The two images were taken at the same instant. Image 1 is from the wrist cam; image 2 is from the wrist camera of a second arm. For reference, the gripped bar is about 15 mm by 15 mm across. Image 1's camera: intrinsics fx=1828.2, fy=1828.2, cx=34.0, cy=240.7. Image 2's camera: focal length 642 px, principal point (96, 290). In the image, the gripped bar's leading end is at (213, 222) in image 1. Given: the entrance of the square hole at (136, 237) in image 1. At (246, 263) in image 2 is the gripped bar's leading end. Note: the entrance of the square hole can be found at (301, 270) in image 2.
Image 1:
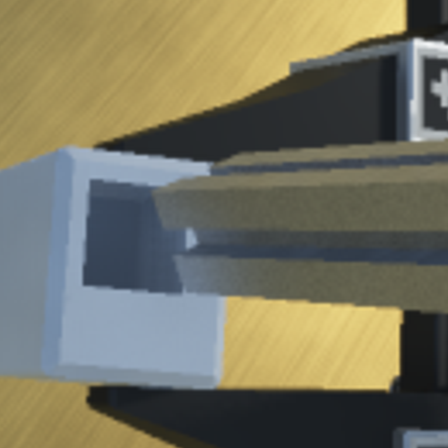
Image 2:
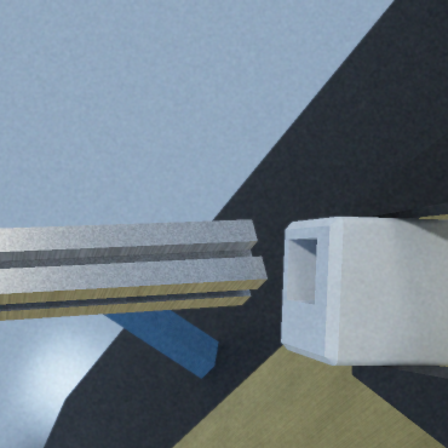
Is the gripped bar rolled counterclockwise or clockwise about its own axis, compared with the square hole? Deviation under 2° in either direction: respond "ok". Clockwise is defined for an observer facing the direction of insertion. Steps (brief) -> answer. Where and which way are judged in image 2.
Across its leading end, its midline runs from (239, 235) to (254, 292)
Matched to the square hole, that would run from (246, 231) to (247, 295)
So it's rolled about 27° counterclockwise
Answer: counterclockwise
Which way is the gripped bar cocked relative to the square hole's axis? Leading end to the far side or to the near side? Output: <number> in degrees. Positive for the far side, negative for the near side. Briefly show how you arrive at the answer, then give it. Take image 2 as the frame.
If it were straight, the gripped bar would be seen about 70° from end-on
It's seen about 65° from end-on
Its back end leans 70 - 65 = 5° to the near side, so its leading end points to the far side
Answer: 5
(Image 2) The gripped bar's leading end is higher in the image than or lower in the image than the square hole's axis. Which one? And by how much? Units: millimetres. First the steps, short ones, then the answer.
Leading end at (246, 263), square hole at (301, 270)
Gap along the axis ≈ 15.9 mm
Pushed straight in, it lands at (311, 264)
Its miss has a component of 5.9 px toward the top of the picture
Scale that way ≈ 4.13 px/mm
Offset = 5.9 / 4.13 = 1.4 mm
Answer: higher, 1.4 mm
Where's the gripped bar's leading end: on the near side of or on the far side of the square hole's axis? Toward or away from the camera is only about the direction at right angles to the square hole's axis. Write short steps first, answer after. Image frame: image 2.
Image 2: leading end at (246, 263), square hole at (301, 270)
Image 1: leading end at (213, 222), square hole at (136, 237)
Let g be the gap along the axis, d the offset away from image 2's camera, and s the offset downward in image 2
s ≈ -1.4 mm
In image 2 it looks 12.2 mm out along the axis: 0.91 g + 0.42 d = 12.2
In image 1 it looks 10.9 mm out along the axis: 0.36 g - 0.9 d - 0.24 s = 10.9
Solving: g = 15.9 mm, d = -5.4 mm
Answer: near side
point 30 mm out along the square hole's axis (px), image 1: (217, 222)
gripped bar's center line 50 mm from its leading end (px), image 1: (420, 222)
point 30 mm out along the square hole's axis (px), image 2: (182, 268)
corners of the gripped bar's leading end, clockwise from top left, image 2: (251, 219), (267, 278), (242, 305), (228, 249)
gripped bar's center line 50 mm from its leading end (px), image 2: (35, 274)
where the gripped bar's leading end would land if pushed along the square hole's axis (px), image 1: (170, 230)
